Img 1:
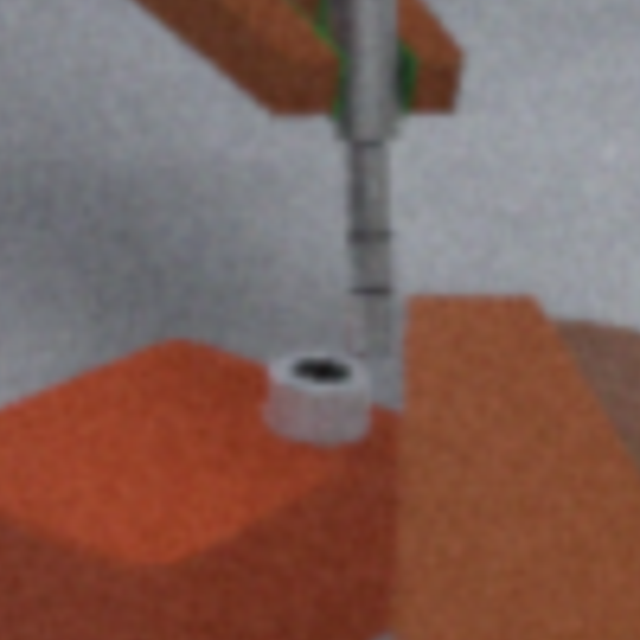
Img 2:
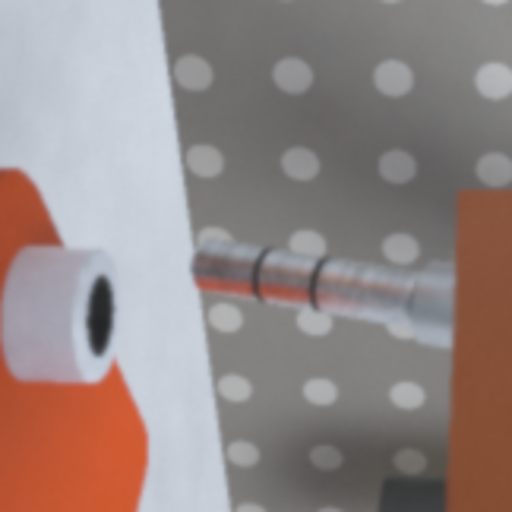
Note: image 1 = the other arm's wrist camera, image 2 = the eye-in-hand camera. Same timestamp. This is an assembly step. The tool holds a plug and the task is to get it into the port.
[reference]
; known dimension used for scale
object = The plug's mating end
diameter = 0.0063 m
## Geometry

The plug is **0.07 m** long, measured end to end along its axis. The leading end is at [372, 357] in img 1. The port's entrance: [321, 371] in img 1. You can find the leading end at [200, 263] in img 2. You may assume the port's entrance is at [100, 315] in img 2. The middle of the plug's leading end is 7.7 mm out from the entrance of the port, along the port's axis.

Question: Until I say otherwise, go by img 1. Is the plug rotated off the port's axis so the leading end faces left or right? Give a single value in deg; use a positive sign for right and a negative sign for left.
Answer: 7.7
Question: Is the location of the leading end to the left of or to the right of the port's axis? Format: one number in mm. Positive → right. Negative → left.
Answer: 7
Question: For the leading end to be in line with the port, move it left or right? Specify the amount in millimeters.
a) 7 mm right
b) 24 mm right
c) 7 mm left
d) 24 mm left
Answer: c
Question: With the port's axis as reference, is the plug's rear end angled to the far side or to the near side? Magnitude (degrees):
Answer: far side, 16.6°
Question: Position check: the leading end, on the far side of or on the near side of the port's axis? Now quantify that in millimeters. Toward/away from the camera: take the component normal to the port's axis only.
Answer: near side, 12 mm
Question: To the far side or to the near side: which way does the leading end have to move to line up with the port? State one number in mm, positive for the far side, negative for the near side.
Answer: 12
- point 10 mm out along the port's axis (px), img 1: [328, 307]
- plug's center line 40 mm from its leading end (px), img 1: [364, 66]
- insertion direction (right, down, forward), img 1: [-0.11, 0.91, 0.39]
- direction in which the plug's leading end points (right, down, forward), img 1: [0.03, 0.99, 0.12]
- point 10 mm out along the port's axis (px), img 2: [189, 319]
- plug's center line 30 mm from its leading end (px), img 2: [428, 302]
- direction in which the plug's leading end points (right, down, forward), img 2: [-0.92, -0.14, 0.36]
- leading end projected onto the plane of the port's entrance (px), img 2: [136, 261]
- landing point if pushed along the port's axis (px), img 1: [367, 408]
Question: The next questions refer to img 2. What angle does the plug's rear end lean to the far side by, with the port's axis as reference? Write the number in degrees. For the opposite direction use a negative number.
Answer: -16.9
